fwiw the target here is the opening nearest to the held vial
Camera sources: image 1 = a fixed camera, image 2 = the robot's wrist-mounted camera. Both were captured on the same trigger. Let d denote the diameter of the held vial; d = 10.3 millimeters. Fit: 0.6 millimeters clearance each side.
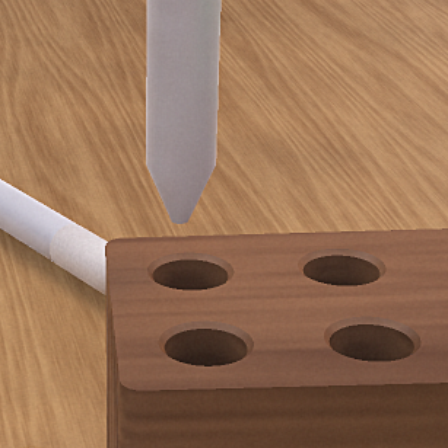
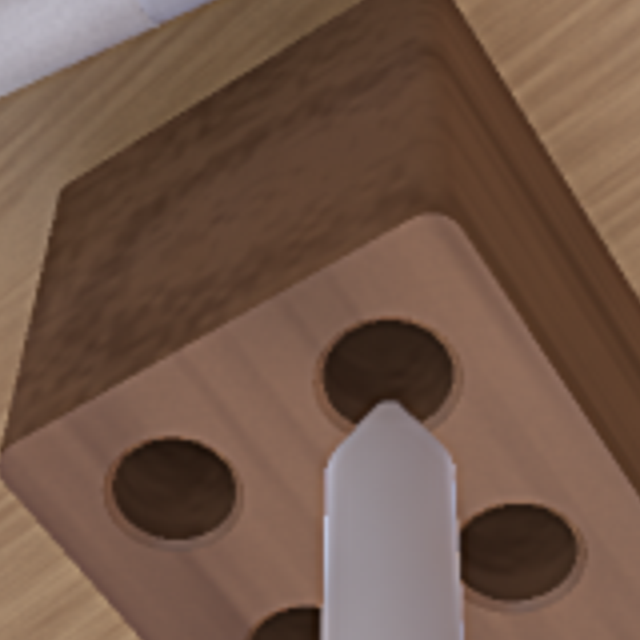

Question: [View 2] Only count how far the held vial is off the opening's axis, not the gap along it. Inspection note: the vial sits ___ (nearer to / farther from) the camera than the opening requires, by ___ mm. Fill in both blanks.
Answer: Nearer to, 1.9 mm
